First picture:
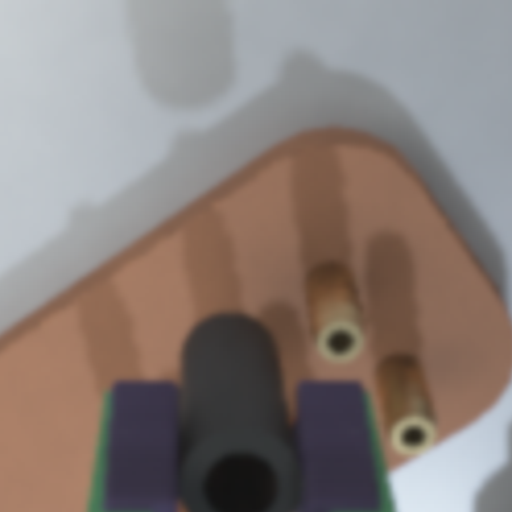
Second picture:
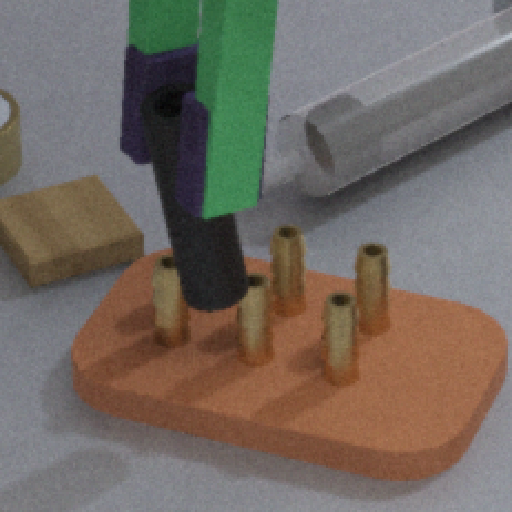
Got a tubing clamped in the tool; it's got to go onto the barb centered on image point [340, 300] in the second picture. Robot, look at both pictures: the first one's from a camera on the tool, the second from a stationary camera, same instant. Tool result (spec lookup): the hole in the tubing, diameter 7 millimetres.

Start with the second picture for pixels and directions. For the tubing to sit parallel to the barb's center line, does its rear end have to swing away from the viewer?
Yes

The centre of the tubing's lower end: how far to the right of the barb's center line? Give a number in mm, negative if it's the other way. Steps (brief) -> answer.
Leading end at [216, 290], barb at [340, 300]
Gap along the axis ≈ 1.1 mm
Pushed straight on, it lands at [216, 296]
Its miss has a component of 124.6 px to the left
Scale that way ≈ 5.95 px/mm
Offset = 124.6 / 5.95 = 20.9 mm
=> -20.9

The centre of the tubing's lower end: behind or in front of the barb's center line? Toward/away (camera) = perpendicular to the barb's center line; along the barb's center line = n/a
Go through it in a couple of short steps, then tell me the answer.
The second picture: leading end at [216, 290], barb at [340, 300]
The first picture: leading end at [229, 358], barb at [125, 479]
Let g be the gap along the axis, d the offset away from the second picture's camera, and s the offset to the right in the second picture
s ≈ -20.9 mm
In the second picture it looks 1.5 mm out along the axis: 0.82 g + 0.58 d + 0.01 s = 1.5
In the first picture it looks 11.0 mm across the axis (right is positive): 0.89 d - 0.46 s = 11.0
Solving: g = 1.0 mm, d = 1.6 mm
=> Behind

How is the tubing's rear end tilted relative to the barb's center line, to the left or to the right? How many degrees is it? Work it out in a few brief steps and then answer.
Leading end at [216, 290]
30 mm back along its center line: [184, 151]
If it were straight, that would be at [212, 139]
The difference has a component of 27.6 px to the left
At about 6.12 px/mm, that's 27.6 / 6.12 = 4.5 mm
Its rear end leans asin(4.5 / 30) = 9° that way, so its leading end points to the right
=> Left, 9 degrees
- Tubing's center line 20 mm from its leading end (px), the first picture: [234, 416]
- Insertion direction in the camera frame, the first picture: [0.00, -0.50, 0.87]
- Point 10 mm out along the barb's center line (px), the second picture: [340, 250]
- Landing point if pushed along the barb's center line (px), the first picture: [229, 354]
